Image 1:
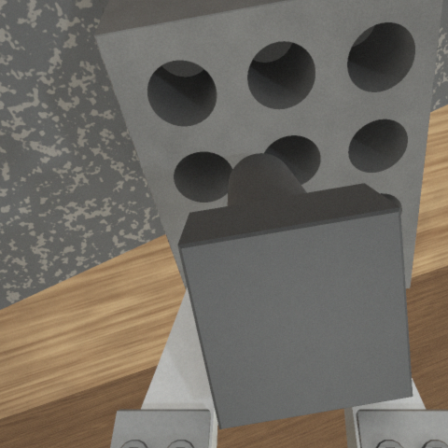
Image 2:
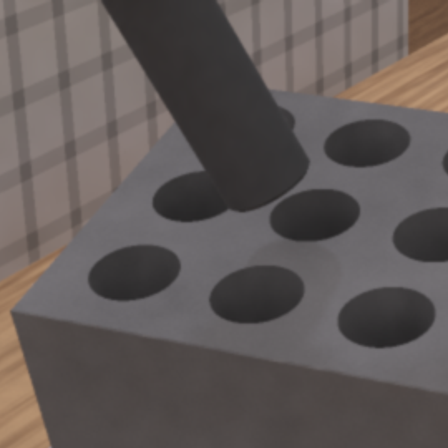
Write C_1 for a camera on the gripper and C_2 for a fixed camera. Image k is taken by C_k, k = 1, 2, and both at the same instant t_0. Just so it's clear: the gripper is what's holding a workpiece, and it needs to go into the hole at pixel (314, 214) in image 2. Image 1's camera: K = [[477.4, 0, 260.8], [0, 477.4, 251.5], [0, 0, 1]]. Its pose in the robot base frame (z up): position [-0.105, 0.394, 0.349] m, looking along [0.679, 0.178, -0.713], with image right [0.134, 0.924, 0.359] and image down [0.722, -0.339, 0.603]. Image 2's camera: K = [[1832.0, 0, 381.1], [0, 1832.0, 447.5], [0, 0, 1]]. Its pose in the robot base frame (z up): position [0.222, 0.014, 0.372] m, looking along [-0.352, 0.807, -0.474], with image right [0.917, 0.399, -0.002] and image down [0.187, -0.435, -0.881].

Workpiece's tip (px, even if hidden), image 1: [260, 185]
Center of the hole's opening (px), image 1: [290, 162]
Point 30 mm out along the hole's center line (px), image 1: [303, 203]
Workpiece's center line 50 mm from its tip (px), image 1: [270, 215]
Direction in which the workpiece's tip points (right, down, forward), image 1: [-0.06, -0.31, 0.95]
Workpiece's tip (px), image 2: [270, 187]
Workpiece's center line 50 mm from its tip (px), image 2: [176, 29]
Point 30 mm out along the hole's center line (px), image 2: [300, 124]
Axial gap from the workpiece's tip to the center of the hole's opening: 18.6 mm
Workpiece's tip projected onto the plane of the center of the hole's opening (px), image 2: [280, 242]
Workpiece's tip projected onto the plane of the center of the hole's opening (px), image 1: [255, 160]
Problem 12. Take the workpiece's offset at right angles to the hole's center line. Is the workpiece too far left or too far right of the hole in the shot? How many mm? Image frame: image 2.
Left, 10.8 mm
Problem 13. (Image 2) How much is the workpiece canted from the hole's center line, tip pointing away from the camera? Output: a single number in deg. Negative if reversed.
-13
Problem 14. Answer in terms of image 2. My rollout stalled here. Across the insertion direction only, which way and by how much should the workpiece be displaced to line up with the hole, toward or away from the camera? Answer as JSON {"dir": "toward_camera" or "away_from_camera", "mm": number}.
{"dir": "away_from_camera", "mm": 10.9}
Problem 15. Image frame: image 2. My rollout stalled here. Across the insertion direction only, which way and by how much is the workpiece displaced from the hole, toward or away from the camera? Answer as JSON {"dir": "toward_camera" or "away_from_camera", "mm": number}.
{"dir": "toward_camera", "mm": 10.9}
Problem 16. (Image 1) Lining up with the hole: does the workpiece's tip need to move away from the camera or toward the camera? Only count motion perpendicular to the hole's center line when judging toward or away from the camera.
Away
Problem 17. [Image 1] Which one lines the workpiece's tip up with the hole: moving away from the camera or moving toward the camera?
Away
